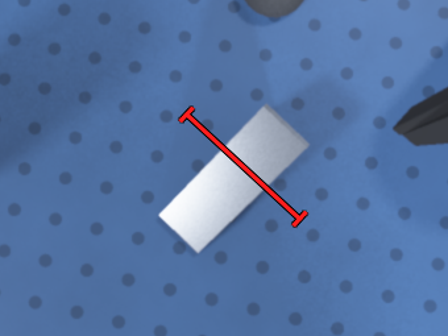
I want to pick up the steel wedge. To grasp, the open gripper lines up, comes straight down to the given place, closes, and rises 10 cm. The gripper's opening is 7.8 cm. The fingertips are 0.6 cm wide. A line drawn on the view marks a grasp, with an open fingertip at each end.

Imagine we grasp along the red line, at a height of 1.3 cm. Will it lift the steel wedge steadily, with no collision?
Yes
